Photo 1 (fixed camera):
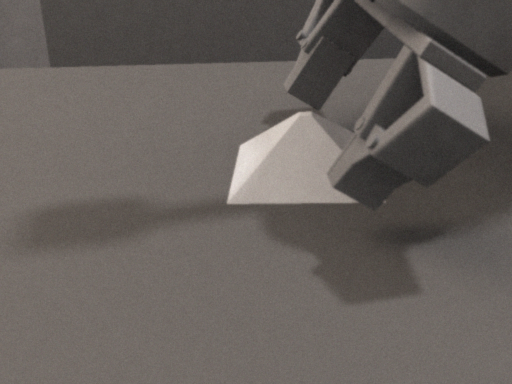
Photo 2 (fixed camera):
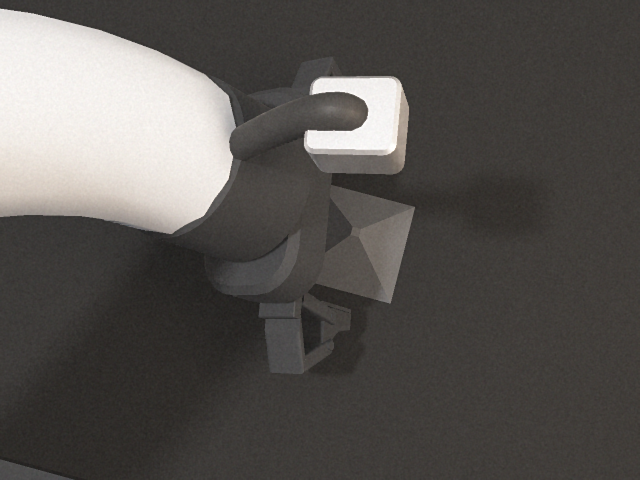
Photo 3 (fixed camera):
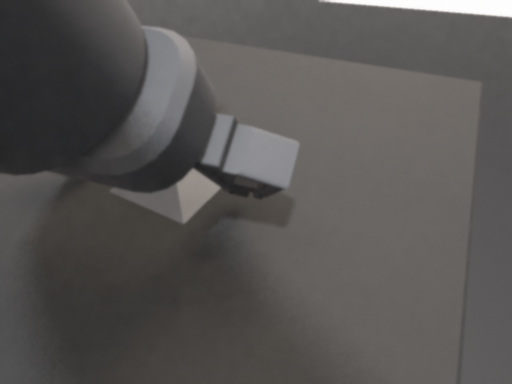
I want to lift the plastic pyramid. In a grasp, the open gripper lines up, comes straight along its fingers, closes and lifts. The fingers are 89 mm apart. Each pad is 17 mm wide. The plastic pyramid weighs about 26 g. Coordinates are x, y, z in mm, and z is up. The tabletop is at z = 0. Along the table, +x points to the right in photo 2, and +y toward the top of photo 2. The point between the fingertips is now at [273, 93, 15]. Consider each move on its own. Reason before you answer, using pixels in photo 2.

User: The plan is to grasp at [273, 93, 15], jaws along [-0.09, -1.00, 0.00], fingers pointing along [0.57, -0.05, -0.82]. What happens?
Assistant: Open fingertips: [338, 309] and [351, 151]
Their height above the table: 15 mm
Way in: clear.
The fingers overlap it by 6 mm from their tips.
They meet a corner or a slope.
That's too steep for friction to hold.
Answer: It slips out of the fingers as they lift.

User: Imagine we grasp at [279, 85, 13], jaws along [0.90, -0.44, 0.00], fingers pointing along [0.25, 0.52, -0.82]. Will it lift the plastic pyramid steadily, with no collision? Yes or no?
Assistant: Open fingertips: [283, 209] and [430, 279]
Their height above the table: 13 mm
Way in: clear.
The fingers overlap it by 9 mm from their tips.
They meet a corner or a slope.
That's too steep for friction to hold.
Answer: No
